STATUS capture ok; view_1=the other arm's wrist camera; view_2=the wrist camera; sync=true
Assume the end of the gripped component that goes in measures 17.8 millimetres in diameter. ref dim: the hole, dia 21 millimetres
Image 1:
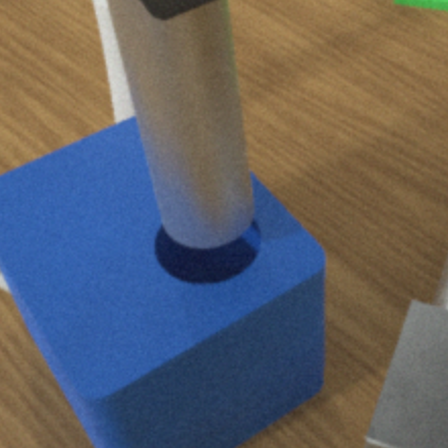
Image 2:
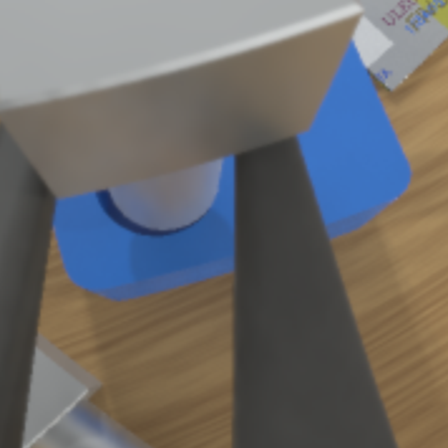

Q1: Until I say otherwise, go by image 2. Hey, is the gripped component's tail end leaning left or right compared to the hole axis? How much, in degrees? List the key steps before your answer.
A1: Leading end at (163, 182)
50 mm back along its center line: (154, 107)
If it were straight, that would be at (145, 115)
The difference has a component of 9.1 px right
At about 8.52 px/mm, that's 9.1 / 8.52 = 1.1 mm
Its tail end leans asin(1.1 / 50) = 1° that way, so its leading end points left
So: Right, 1°
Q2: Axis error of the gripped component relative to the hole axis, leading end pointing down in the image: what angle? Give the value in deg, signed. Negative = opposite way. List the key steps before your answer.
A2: Leading end at (163, 182)
50 mm back along its center line: (154, 107)
If it were straight, that would be at (145, 115)
The difference has a component of 8.3 px up in the image
At about 7.7 px/mm, that's 8.3 / 7.7 = 1.1 mm
Its tail end leans asin(1.1 / 50) = 1° that way, so its leading end points down in the image
So: 1
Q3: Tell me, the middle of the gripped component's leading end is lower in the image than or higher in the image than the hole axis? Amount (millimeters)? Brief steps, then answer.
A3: Leading end at (163, 182), hole at (155, 179)
Gap along the axis ≈ 4.4 mm
Pushed straight in, it lands at (164, 186)
Its miss has a component of 6.4 px down in the image
Scale that way ≈ 5.34 px/mm
Offset = 6.4 / 5.34 = 1.2 mm
So: Lower, 1.2 mm
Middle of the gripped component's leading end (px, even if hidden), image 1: (209, 219)
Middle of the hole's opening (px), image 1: (207, 240)
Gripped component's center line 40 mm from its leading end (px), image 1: (178, 52)
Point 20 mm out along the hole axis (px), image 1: (196, 170)
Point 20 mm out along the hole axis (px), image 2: (149, 158)
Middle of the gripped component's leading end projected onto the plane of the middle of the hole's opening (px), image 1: (211, 233)
